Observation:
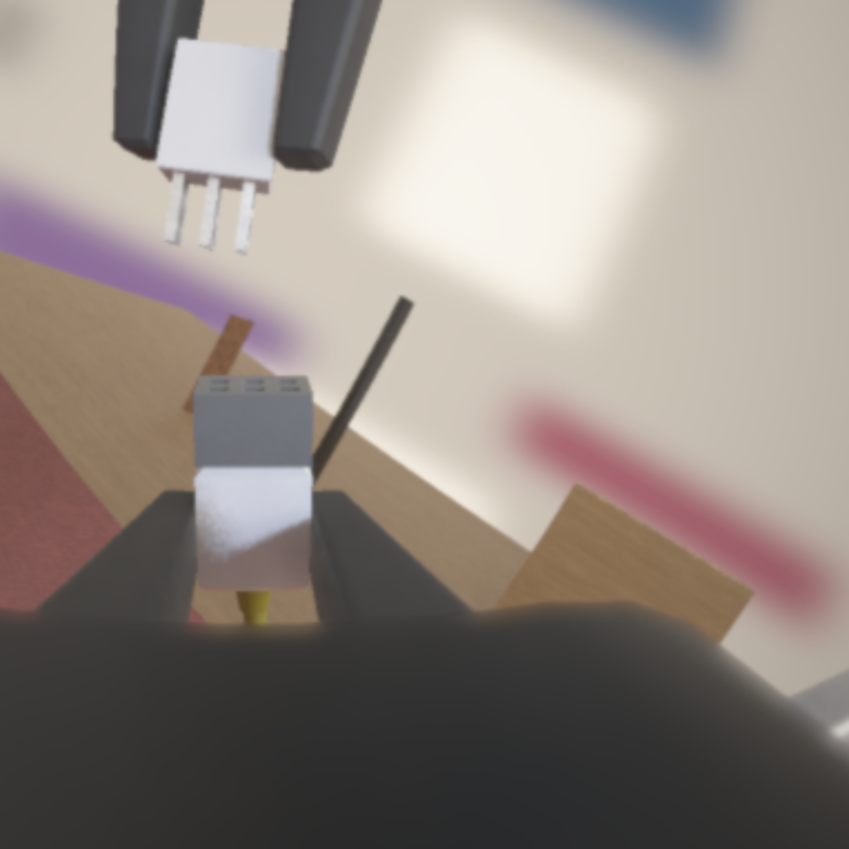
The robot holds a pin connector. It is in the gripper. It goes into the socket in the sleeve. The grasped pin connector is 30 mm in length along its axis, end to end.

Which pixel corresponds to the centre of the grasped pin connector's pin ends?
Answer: [206, 247]
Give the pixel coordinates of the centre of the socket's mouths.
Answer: [253, 384]
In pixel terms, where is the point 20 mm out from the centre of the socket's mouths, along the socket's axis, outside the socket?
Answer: [253, 247]
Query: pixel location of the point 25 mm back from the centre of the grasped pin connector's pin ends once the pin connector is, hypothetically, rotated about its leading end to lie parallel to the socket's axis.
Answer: [206, 78]
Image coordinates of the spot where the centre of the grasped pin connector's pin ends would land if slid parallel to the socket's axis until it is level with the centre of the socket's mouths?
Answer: [207, 381]
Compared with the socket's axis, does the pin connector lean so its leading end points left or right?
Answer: Left
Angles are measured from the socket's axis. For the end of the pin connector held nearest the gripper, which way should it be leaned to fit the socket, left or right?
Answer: left
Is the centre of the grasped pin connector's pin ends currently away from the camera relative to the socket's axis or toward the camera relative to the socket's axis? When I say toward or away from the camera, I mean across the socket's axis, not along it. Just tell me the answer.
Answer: Away
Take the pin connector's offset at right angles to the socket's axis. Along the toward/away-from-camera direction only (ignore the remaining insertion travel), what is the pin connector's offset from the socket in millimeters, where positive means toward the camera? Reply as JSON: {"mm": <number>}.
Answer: {"mm": -2.1}
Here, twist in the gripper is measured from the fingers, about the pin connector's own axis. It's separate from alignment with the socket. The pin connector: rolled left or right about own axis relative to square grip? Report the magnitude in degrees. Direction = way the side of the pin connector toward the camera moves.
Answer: Right, 16 deg
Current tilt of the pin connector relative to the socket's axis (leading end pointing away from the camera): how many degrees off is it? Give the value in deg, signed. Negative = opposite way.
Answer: -6
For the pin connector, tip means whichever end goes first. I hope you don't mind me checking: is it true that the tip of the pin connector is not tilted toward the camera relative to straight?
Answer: No
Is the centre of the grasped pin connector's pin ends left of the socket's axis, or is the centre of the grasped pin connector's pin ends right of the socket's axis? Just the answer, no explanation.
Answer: Left
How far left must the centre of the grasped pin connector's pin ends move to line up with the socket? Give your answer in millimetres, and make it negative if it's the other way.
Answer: -6.8
